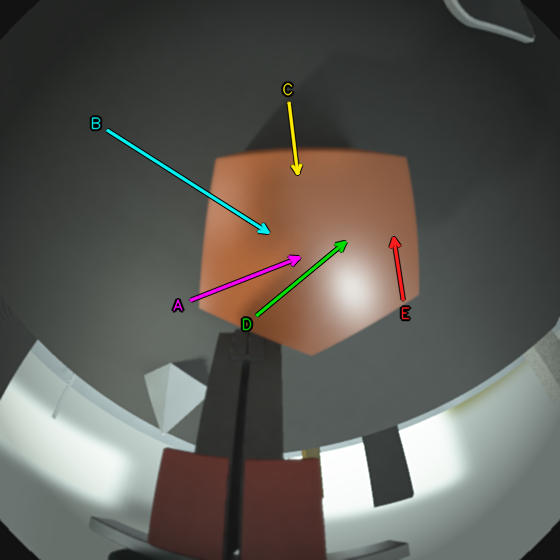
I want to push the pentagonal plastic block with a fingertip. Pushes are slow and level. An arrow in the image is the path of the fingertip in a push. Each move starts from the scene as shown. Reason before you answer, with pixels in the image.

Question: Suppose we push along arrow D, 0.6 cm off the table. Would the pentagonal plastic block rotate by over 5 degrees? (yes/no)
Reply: Center of mass: (307, 237)
Path: (257, 315) to (344, 242)
Looking along the push, its line passes 1.8 cm right of the center of mass.
Pushing on the right turns it counterclockwise.
Answer: yes

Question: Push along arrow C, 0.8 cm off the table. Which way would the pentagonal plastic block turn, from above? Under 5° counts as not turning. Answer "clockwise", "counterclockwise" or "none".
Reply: Center of mass: (307, 237)
Path: (289, 103) to (297, 173)
The line of the push goes through the center of mass.
That leaves almost no lever to turn it.
Answer: none
